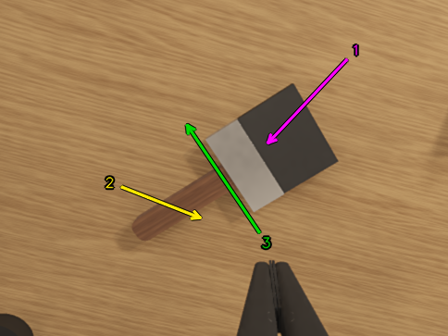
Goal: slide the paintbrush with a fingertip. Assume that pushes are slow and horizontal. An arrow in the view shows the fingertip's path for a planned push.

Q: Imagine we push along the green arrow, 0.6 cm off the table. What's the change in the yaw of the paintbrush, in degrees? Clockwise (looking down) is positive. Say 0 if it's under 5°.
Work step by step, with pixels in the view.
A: The push goes from (259, 232) to (187, 125).
In the view, it goes mostly up.
The center of mass is at (243, 166).
The push's line passes left of the center of mass.
Pushing up, left of the center of mass, turns it clockwise.
Answer: 51
